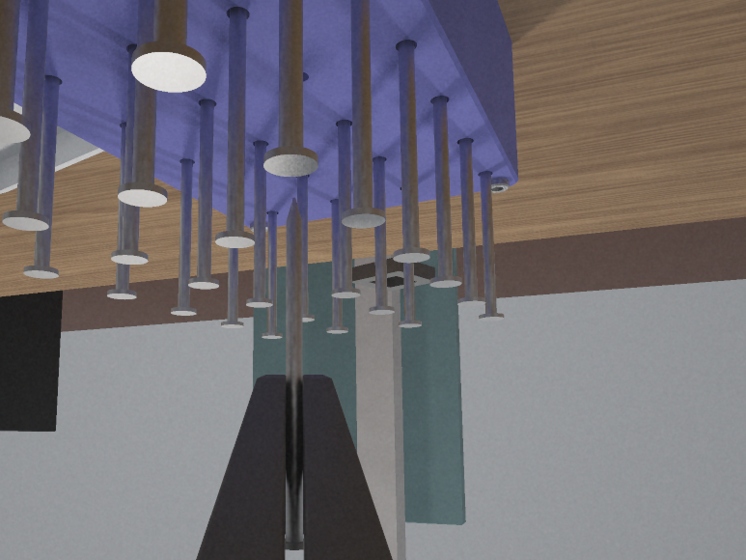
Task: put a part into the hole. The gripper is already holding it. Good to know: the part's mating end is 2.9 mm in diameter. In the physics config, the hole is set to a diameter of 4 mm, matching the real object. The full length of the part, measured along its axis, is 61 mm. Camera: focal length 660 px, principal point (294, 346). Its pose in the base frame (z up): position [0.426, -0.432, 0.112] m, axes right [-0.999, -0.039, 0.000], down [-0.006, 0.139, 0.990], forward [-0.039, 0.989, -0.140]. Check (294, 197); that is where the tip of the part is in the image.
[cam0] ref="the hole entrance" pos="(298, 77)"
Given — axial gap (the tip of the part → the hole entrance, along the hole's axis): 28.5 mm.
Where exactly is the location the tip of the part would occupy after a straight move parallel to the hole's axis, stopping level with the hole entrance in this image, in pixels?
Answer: (294, 52)

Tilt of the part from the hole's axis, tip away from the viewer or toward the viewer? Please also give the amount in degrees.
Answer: 0 degrees

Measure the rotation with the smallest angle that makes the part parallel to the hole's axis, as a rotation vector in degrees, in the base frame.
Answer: [0, 0, 0]

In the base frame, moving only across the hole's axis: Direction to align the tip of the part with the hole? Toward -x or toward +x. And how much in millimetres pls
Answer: -x, 1.3 mm

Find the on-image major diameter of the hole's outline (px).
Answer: 20 px

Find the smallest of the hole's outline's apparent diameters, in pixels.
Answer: 11 px

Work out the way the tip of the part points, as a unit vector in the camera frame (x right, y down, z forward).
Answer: [0.00, -0.99, 0.14]

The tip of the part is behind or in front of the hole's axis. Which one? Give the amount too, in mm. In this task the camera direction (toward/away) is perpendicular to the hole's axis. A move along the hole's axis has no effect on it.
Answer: in front, 8.6 mm

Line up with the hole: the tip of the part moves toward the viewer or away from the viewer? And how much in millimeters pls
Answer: away, 8.6 mm

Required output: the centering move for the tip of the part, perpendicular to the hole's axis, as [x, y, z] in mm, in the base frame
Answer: [-1.3, 8.6, 0.0]

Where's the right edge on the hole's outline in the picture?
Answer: (308, 77)

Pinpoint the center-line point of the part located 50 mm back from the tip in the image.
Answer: (294, 478)

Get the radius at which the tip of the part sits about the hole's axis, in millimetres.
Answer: 8.7 mm
